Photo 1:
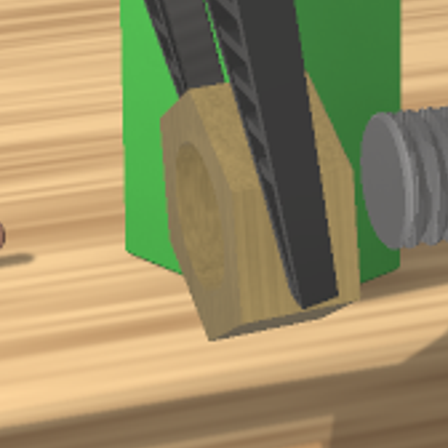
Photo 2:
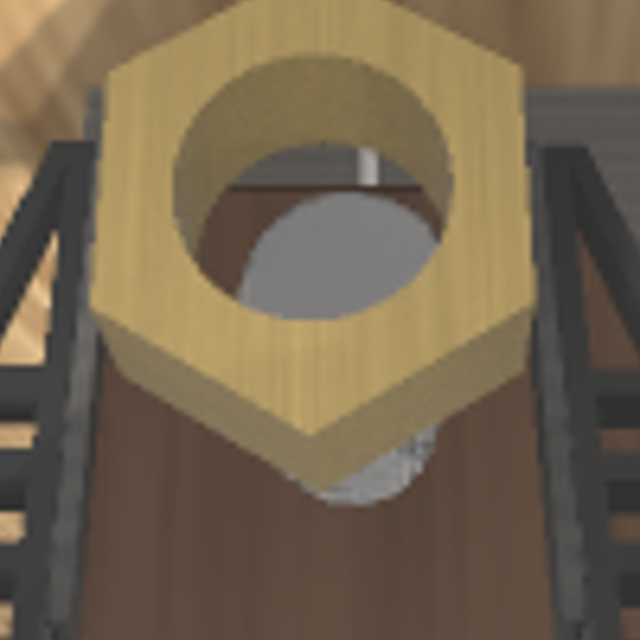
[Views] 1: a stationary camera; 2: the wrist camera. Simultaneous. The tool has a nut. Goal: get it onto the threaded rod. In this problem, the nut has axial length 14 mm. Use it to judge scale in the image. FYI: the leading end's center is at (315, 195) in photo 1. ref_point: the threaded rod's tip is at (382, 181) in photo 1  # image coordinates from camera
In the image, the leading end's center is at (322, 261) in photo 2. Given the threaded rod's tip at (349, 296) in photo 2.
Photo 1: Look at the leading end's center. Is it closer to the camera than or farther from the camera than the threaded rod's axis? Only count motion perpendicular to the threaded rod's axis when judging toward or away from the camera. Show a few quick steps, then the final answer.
Photo 1: leading end at (315, 195), threaded rod at (382, 181)
Photo 2: leading end at (322, 261), threaded rod at (349, 296)
Let g be the gap along the axis, d the offset away from photo 1's camera, and s the offset downward in photo 1
s ≈ 0.6 mm
In photo 1 it looks 7.5 mm out along the axis: 0.95 g + 0.33 d = 7.5
In photo 2 it looks -1.8 mm across the axis (right is positive): 0.93 d - 0.37 s = -1.8
Solving: g = 8.5 mm, d = -1.7 mm
Answer: closer

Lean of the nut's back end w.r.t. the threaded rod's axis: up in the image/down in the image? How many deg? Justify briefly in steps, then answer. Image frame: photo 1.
Leading end at (315, 195)
10 mm back along its center line: (230, 211)
If it were straight, that would be at (229, 205)
The difference has a component of 6.4 px down in the image
At about 9.18 px/mm, that's 6.4 / 9.18 = 0.7 mm
Its back end leans asin(0.7 / 10) = 4° that way, so its leading end points up in the image
Answer: down, 4°

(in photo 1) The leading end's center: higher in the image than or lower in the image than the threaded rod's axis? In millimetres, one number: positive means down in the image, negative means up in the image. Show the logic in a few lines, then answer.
Leading end at (315, 195), threaded rod at (382, 181)
Gap along the axis ≈ 8.5 mm
Pushed straight on, it lands at (387, 186)
Its miss has a component of 5.6 px down in the image
Scale that way ≈ 8.98 px/mm
Offset = 5.6 / 8.98 = 0.6 mm
Answer: 0.6
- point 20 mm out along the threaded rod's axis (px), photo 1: (211, 201)
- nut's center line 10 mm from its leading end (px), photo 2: (315, 204)
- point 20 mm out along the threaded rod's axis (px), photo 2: (349, 206)
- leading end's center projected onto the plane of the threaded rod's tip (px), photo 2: (324, 296)

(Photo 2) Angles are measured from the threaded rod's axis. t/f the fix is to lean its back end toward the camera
true

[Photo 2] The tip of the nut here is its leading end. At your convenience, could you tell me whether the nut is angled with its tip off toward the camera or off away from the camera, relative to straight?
Toward
